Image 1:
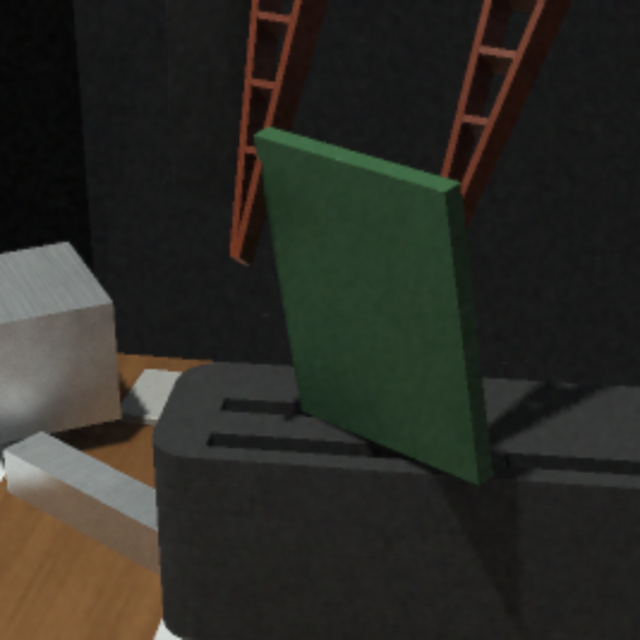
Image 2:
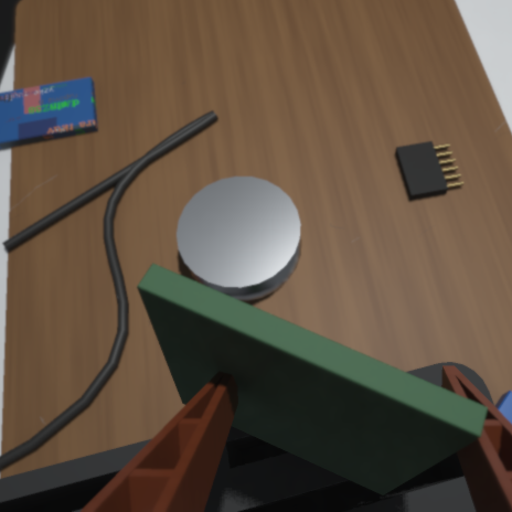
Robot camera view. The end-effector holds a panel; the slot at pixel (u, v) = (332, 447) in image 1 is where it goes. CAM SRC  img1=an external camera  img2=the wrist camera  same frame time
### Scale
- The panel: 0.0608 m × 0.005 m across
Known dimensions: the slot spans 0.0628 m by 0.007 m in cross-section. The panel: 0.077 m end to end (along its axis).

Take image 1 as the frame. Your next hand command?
Swing the panel's upper end 8 degrees right and 3 degrees away from the camera, pivoting on its lower end. Turn it 37 degrees counterclockwise, as seen from its upper end. Shift the panel 15.1 mm left and 1.7 mm away from the camera. Then guide it straight in.
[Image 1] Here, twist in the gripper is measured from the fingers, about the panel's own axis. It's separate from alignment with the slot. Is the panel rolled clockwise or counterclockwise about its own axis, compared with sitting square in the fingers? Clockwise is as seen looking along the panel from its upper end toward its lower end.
Clockwise
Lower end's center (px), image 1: (393, 442)
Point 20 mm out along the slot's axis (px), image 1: (332, 375)
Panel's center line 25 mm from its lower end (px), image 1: (381, 355)
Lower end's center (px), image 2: (284, 440)
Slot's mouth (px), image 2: (336, 425)
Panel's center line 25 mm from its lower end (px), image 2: (289, 419)
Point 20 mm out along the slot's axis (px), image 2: (338, 415)
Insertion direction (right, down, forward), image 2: [-0.01, 0.43, 0.90]
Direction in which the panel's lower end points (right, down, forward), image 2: [-0.12, 0.52, 0.85]
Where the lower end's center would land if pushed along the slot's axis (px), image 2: (285, 440)
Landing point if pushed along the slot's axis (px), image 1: (393, 450)
